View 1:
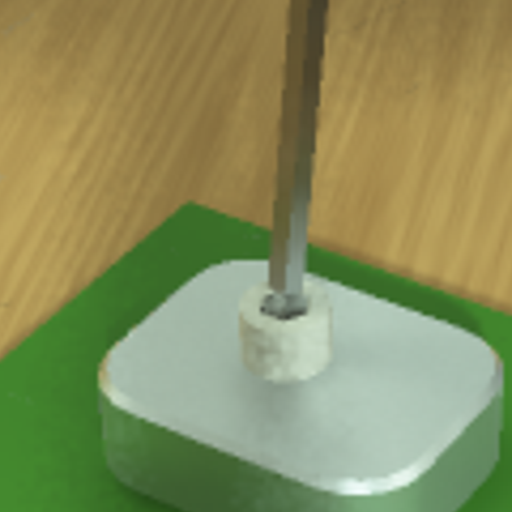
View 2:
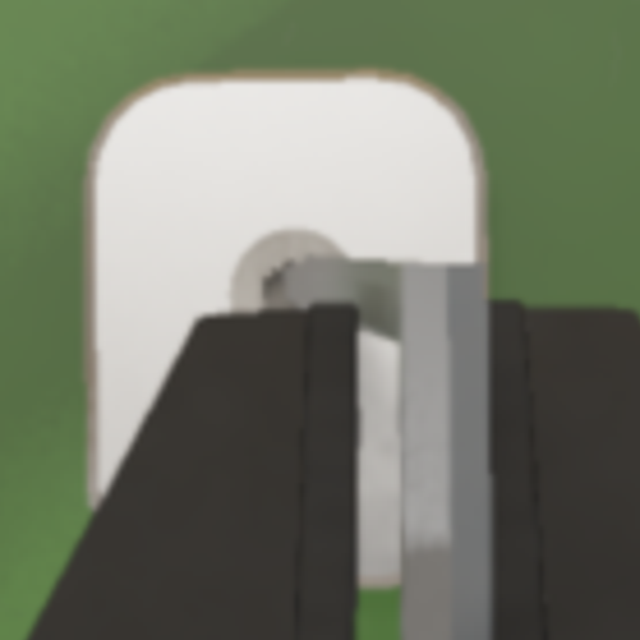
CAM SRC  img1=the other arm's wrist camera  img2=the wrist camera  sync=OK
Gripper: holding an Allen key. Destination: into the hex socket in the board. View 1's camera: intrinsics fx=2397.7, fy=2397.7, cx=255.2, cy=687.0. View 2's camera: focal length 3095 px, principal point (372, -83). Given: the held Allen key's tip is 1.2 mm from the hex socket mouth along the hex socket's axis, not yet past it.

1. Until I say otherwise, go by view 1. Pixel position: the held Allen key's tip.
(285, 285)
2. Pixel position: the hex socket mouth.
(285, 305)
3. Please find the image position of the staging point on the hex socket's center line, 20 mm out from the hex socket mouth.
(281, 96)
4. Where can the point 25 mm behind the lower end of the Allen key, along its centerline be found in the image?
(308, 12)
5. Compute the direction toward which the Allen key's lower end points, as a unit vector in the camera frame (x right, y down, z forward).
[-0.06, 0.73, 0.68]
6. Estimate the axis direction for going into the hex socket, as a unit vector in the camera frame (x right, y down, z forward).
[0.02, 0.71, 0.71]
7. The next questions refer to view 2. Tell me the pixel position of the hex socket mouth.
(294, 293)
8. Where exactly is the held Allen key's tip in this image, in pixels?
(309, 283)
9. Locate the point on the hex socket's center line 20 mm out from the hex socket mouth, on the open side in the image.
(286, 281)
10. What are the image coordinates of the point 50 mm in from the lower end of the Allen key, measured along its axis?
(380, 298)
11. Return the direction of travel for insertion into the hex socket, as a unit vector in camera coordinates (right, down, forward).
[0.00, 0.15, 0.99]
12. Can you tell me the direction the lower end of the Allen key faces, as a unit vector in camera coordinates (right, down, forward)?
[-0.08, 0.10, 0.99]
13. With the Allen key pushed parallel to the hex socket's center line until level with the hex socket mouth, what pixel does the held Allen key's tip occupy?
(309, 283)
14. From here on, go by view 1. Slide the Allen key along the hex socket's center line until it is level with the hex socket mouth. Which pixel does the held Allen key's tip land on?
(285, 297)
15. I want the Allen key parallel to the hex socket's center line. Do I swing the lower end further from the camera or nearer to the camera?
further
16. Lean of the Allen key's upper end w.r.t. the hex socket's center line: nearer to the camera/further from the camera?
further
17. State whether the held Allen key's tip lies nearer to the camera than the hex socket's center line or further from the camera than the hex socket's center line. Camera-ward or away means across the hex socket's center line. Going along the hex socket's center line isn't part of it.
further
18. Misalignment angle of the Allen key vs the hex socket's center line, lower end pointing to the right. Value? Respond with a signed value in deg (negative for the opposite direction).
-5
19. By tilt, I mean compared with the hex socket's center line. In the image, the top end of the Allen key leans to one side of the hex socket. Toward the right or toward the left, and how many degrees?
Toward the right, 5°
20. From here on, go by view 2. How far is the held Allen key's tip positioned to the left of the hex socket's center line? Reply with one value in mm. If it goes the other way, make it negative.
-0.9
